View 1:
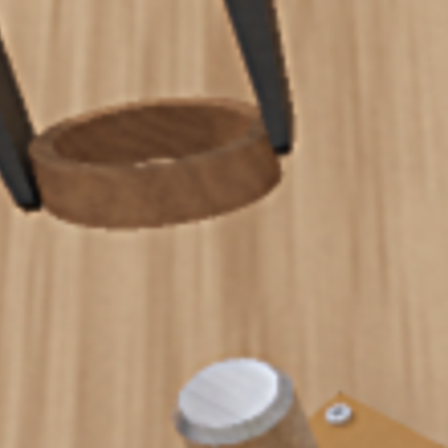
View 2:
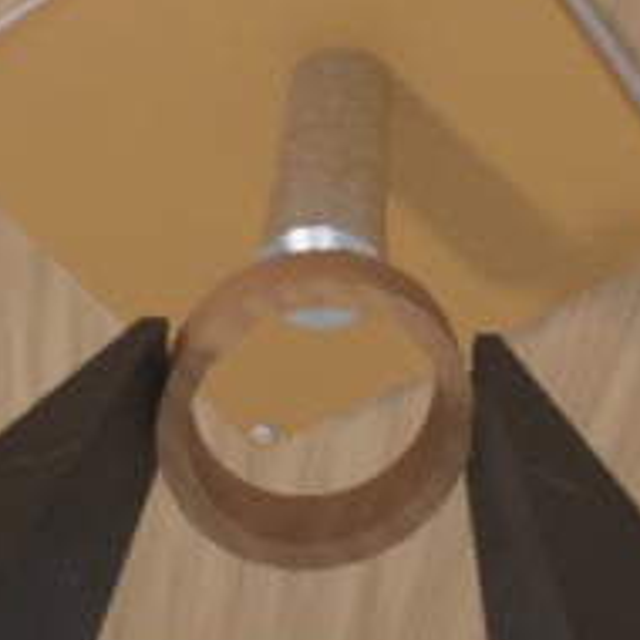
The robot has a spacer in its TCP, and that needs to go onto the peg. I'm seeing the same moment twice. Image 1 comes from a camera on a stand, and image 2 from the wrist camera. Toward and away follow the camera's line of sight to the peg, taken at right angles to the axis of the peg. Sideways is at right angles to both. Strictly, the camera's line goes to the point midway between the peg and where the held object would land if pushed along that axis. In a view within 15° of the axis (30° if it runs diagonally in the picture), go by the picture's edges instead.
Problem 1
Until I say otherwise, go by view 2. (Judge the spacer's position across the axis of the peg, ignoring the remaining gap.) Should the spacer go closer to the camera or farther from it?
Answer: Farther
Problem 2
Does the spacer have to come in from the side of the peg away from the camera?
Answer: No
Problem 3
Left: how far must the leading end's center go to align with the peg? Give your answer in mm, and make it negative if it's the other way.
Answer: 0.6
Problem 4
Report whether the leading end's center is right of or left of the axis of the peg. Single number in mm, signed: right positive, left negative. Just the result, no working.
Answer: 0.6
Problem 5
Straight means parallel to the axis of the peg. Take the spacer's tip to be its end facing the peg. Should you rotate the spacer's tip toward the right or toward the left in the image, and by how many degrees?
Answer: Toward the right, 6°
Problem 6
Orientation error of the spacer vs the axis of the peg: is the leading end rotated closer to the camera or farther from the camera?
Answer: farther
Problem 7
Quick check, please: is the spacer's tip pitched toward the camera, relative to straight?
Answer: No
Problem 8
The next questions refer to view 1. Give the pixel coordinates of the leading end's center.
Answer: (165, 188)
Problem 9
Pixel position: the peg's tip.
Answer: (228, 392)
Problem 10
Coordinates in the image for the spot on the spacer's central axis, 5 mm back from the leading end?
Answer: (157, 156)
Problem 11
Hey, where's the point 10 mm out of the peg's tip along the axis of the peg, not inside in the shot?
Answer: (207, 345)
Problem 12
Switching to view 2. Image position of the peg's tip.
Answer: (319, 289)
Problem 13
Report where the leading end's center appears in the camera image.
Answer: (314, 386)
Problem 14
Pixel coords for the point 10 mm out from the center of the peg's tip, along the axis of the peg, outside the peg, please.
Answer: (314, 340)
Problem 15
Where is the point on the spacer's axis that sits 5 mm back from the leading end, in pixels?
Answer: (317, 410)
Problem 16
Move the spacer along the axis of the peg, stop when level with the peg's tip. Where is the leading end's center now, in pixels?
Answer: (330, 219)
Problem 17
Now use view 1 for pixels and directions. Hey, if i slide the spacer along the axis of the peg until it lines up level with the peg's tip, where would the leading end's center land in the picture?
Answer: (229, 338)
